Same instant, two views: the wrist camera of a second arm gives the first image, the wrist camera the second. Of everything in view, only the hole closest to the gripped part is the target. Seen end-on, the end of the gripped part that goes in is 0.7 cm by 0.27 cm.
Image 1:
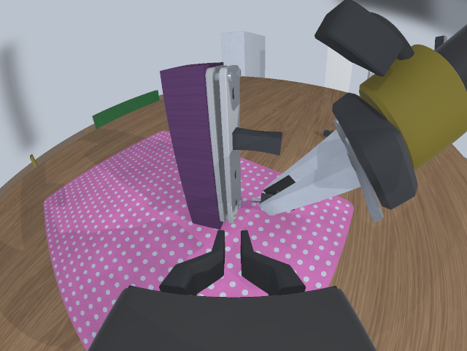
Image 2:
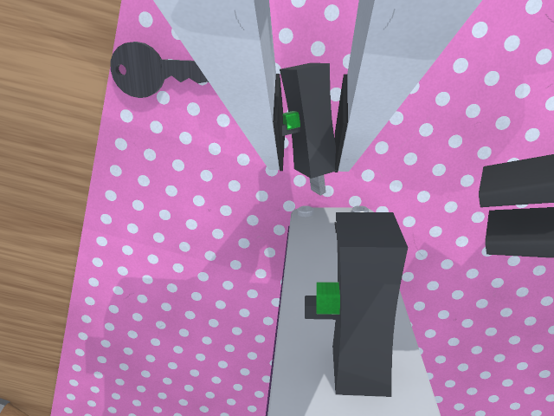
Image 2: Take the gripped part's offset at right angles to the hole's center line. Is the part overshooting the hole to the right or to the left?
left
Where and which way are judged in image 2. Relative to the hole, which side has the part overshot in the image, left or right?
Left
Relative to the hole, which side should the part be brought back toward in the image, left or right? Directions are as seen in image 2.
Right
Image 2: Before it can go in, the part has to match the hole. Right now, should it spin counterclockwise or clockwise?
clockwise
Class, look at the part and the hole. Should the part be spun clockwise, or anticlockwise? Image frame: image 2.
clockwise
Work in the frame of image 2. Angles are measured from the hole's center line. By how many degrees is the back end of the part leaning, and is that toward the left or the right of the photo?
7°, toward the left.
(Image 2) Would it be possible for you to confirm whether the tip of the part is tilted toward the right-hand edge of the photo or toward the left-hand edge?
It is tilted toward the right-hand edge.
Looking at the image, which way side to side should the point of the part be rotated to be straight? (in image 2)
Left
